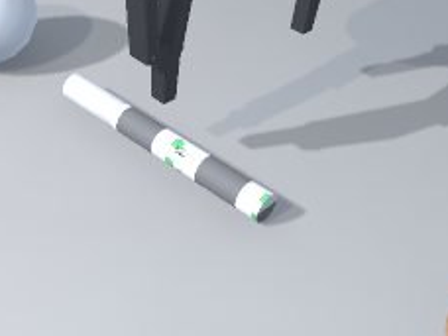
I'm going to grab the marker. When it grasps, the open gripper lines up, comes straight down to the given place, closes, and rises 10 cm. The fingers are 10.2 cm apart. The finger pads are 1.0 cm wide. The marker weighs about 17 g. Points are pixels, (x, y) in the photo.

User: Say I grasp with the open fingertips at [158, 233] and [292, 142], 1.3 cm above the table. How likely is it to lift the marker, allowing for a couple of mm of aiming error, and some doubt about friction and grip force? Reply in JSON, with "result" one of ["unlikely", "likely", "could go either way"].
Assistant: {"result": "could go either way"}
